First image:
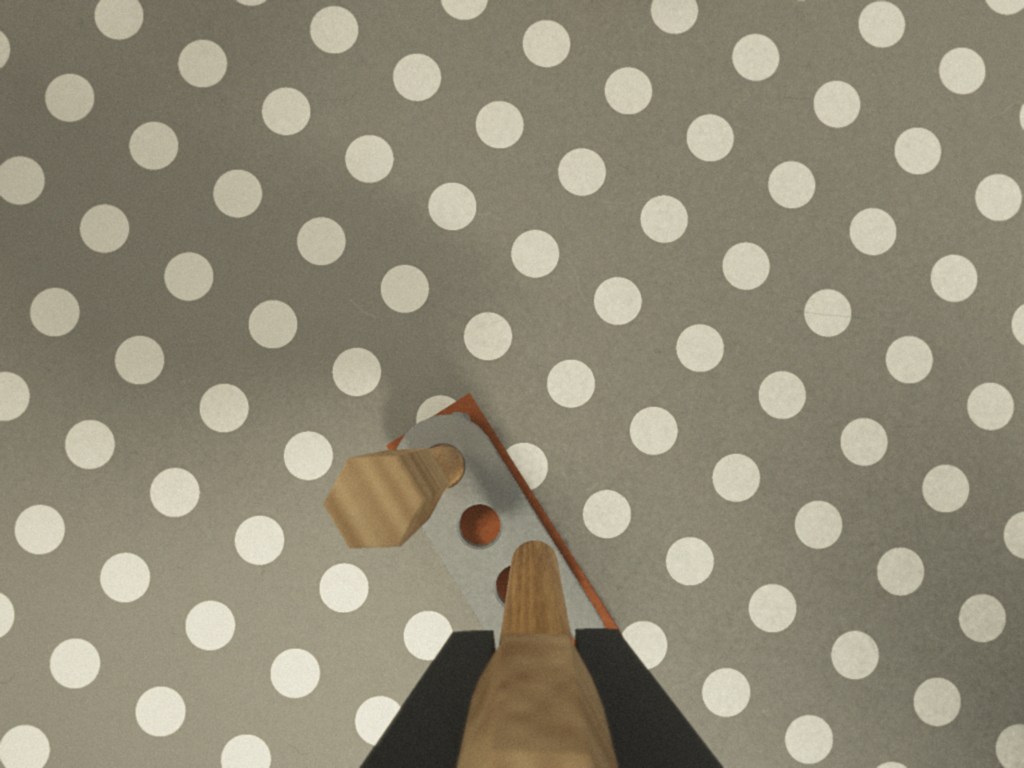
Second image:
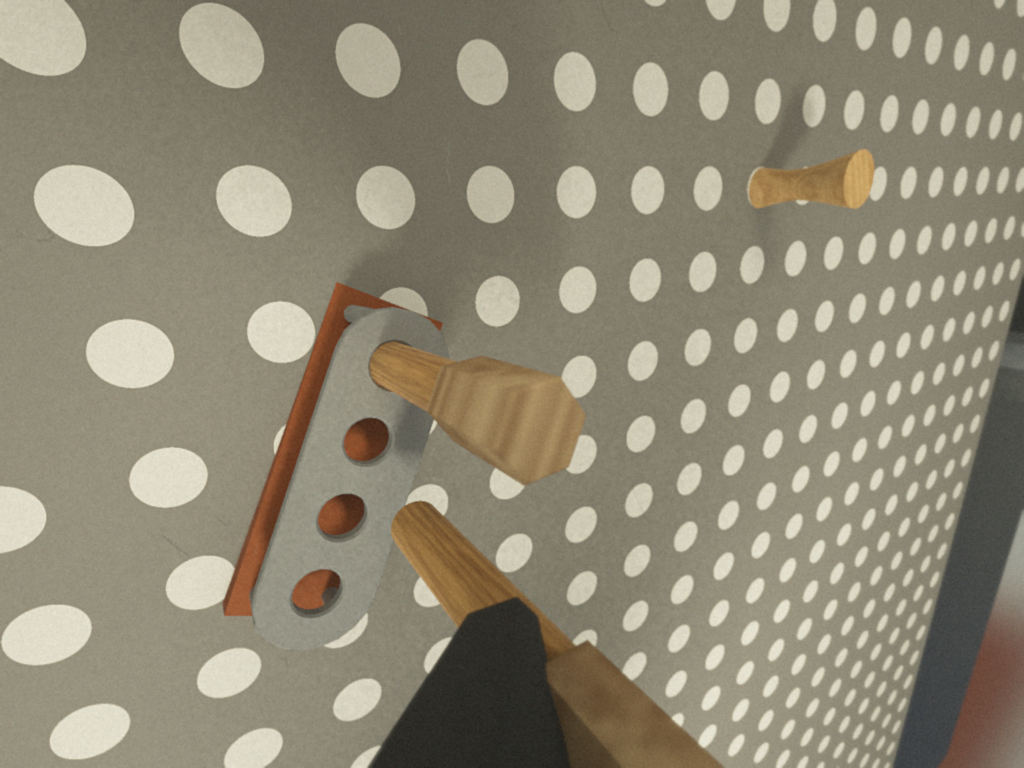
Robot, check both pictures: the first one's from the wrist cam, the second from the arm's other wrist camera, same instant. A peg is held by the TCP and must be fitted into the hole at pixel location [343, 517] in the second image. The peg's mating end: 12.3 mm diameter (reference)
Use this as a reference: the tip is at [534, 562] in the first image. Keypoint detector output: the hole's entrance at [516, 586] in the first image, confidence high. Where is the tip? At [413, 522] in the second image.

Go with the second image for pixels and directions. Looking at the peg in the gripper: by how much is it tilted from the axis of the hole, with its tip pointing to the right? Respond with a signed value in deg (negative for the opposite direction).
1
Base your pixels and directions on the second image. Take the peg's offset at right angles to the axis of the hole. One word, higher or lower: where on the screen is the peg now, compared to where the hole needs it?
higher
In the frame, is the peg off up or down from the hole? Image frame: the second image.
up
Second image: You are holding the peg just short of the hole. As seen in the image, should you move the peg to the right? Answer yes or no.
No
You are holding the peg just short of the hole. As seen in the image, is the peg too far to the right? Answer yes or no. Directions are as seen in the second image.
Yes
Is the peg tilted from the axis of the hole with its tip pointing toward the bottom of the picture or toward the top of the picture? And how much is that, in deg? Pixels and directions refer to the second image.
0°
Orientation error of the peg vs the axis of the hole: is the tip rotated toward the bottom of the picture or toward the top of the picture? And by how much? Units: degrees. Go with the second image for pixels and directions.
0°
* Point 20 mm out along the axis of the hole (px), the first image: [515, 612]
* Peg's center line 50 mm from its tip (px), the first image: [535, 649]
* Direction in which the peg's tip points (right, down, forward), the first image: [0.04, 0.08, 1.00]
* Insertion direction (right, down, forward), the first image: [0.02, 0.08, 1.00]
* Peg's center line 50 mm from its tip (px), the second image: [520, 646]
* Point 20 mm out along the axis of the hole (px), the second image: [364, 551]
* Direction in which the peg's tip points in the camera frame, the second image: [-0.52, -0.17, 0.84]
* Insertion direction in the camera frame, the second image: [-0.53, -0.17, 0.83]
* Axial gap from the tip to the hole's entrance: 18 mm
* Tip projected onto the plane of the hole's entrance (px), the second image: [390, 496]
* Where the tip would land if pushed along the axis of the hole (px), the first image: [533, 545]
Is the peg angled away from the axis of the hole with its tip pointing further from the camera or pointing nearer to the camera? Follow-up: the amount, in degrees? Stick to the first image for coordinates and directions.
0°
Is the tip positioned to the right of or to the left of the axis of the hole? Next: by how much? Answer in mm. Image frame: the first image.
Right, 5 mm
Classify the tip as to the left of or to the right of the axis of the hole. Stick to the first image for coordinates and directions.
Right
